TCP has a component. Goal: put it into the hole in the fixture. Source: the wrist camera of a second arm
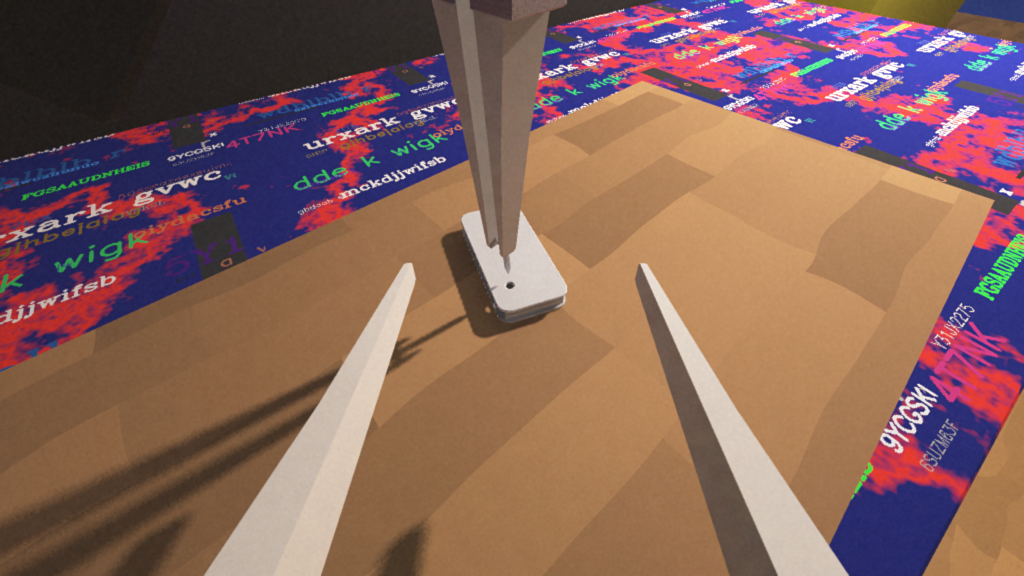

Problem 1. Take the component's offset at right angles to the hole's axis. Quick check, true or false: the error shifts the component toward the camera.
False
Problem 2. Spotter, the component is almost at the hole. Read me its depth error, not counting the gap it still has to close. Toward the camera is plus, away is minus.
-4 mm
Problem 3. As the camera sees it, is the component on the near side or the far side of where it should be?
the far side
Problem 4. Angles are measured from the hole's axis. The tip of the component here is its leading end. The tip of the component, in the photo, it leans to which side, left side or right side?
right
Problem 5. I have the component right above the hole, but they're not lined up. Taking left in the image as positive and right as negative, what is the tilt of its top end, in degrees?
3.7°
